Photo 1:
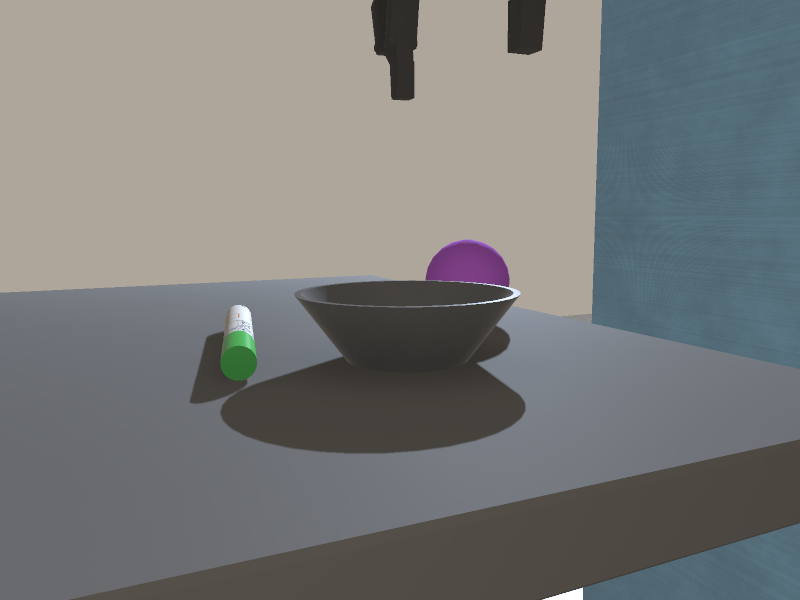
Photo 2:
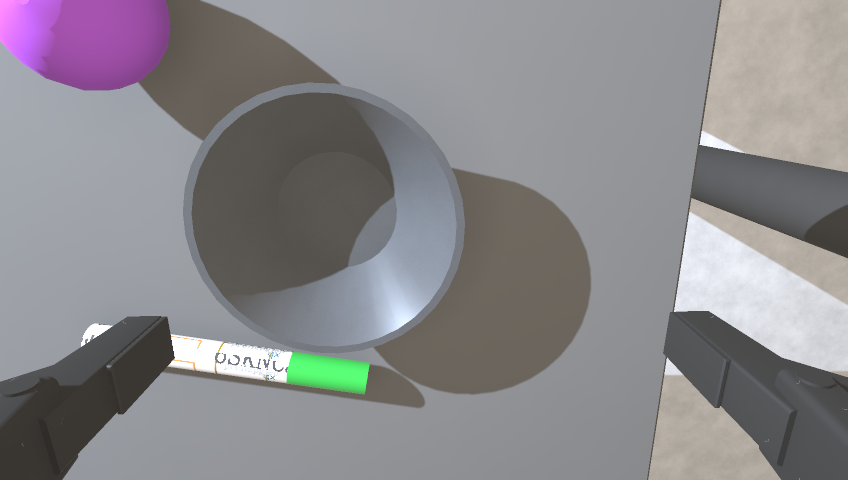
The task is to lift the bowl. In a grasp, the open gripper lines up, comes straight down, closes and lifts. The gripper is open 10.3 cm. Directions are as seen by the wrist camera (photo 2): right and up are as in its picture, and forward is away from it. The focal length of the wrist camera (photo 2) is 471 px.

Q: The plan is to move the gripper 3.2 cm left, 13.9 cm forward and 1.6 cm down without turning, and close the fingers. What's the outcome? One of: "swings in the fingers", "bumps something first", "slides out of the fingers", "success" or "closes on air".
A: slides out of the fingers

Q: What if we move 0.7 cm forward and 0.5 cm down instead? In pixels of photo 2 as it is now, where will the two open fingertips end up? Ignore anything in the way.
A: (189, 354) and (649, 349)

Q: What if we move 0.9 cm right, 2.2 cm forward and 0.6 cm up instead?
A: (252, 297) and (656, 294)
